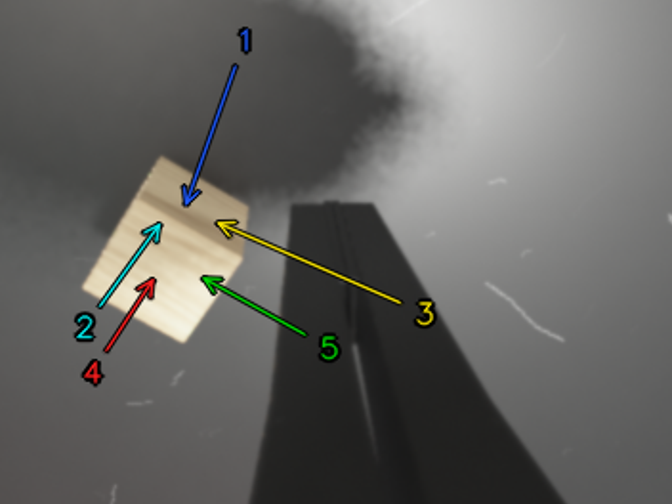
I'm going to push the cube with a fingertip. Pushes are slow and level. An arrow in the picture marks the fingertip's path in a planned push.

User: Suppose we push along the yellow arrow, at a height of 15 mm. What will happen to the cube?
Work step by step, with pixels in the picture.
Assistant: The push goes from (400, 302) to (218, 223).
In the picture, it goes mostly left.
The center of mass is at (171, 244).
The push's line passes above the center of mass.
Pushing left, above the center of mass, turns it counterclockwise.
Answer: It slides, and turns counterclockwise by about 35° (seen from above).
